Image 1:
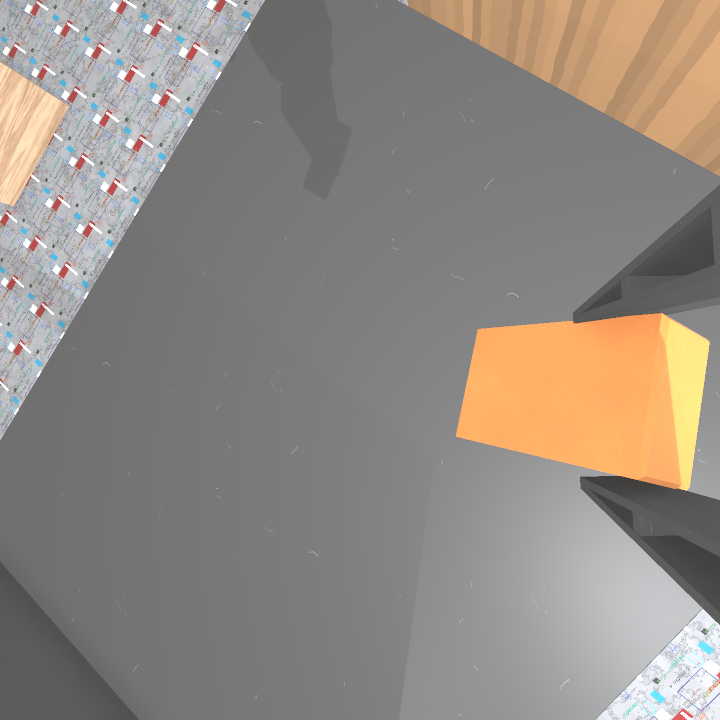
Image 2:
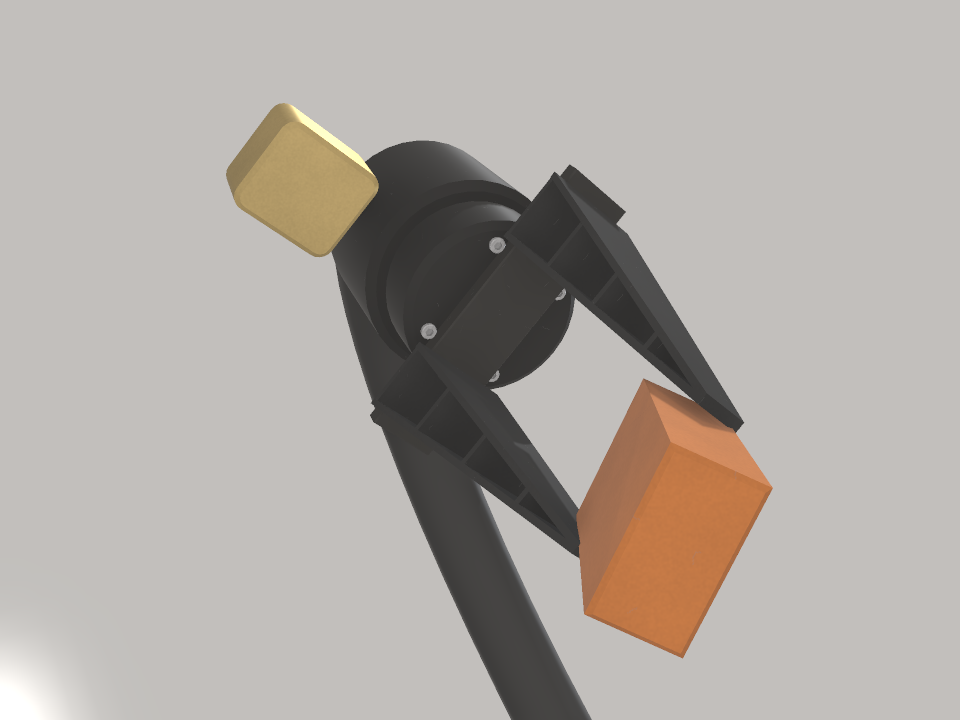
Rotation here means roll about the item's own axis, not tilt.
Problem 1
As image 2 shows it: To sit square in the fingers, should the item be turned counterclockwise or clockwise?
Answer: Clockwise

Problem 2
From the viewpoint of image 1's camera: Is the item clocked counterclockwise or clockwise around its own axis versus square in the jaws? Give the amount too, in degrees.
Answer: 14° clockwise

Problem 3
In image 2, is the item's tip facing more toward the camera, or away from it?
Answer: Toward
